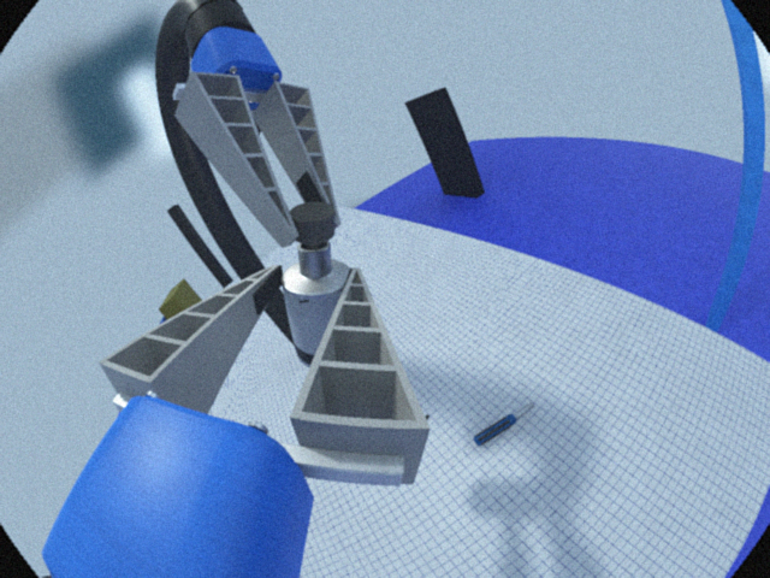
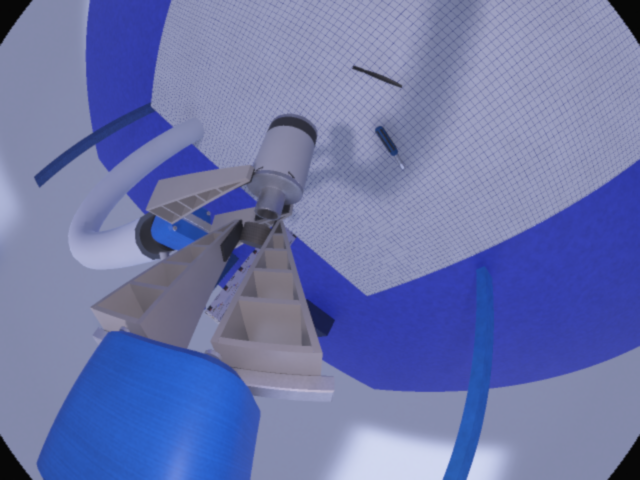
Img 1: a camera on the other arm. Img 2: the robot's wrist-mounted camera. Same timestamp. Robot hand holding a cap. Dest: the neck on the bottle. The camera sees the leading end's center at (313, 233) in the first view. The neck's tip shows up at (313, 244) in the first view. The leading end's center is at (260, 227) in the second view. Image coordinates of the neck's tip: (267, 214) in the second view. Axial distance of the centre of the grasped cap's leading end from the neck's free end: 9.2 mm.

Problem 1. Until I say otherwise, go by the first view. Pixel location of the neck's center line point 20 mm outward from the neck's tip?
(311, 211)
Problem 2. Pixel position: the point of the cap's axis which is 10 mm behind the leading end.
(312, 216)
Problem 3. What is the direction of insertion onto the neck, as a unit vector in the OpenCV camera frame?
[-0.05, 0.83, 0.56]
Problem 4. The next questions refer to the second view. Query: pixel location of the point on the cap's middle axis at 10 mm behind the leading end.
(256, 240)
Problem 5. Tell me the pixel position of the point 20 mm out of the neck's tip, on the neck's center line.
(259, 240)
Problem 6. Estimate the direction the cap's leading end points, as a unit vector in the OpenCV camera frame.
[0.25, -0.94, 0.22]
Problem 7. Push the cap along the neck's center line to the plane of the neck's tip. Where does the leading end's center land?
(263, 216)
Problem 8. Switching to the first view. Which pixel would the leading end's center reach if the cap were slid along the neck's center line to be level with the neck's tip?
(314, 248)
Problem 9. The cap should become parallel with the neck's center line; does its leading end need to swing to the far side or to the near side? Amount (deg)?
near side, 8°
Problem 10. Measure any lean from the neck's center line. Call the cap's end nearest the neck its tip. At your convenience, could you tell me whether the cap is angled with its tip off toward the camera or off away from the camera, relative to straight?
Away
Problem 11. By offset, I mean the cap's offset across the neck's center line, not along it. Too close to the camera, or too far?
Too close.
